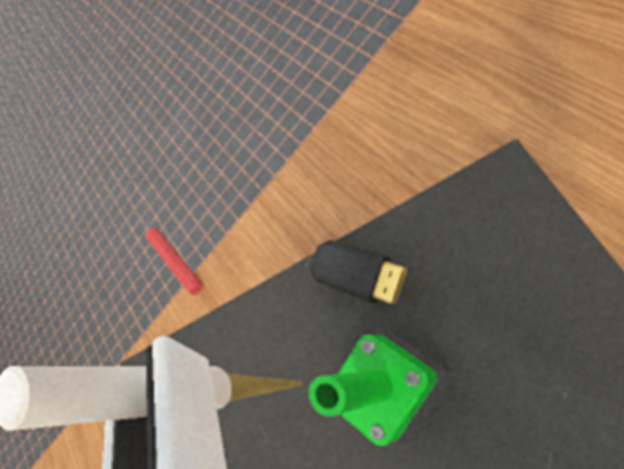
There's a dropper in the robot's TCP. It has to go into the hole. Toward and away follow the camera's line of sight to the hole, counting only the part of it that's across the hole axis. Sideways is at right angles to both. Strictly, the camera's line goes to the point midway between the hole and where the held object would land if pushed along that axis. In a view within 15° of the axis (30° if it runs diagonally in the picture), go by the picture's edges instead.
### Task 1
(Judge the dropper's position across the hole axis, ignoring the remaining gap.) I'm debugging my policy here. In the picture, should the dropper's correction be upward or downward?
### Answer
Downward
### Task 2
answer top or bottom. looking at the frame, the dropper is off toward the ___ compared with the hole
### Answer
top
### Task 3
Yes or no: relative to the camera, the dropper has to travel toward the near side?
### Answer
Yes
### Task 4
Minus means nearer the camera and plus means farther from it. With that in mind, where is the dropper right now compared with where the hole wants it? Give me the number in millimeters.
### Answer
+3.4 mm
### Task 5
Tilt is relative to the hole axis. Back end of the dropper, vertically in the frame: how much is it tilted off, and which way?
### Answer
2.1°, up
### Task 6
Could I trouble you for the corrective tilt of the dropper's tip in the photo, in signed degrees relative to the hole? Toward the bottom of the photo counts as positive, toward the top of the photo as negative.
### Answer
-2.1°
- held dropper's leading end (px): (300,383)
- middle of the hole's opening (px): (326,395)
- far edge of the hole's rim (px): (315,397)
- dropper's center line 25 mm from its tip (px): (265,385)
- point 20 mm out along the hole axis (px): (303,400)
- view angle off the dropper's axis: 26.5°
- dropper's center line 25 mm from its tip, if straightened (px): (266,388)
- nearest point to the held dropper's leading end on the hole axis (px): (312,398)
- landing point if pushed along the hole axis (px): (314,381)
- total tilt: 2.1°
